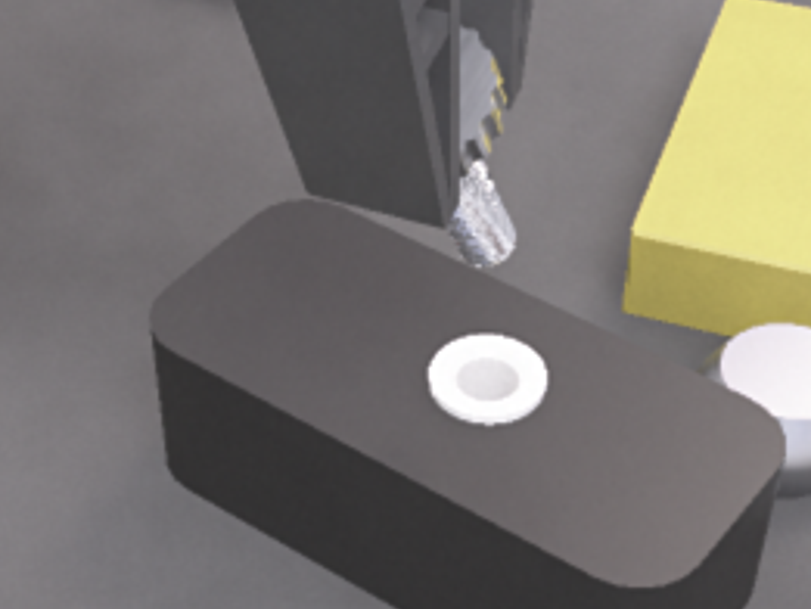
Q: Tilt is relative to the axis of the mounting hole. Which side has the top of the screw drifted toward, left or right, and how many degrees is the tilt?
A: Left, 12°
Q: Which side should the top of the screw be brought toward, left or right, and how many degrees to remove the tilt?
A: Right, 12°
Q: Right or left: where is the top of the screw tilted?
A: left
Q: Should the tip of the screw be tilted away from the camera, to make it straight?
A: No
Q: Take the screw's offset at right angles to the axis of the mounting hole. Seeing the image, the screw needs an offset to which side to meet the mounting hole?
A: The right
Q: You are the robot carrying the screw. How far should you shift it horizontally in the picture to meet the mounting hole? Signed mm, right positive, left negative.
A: +1.3 mm
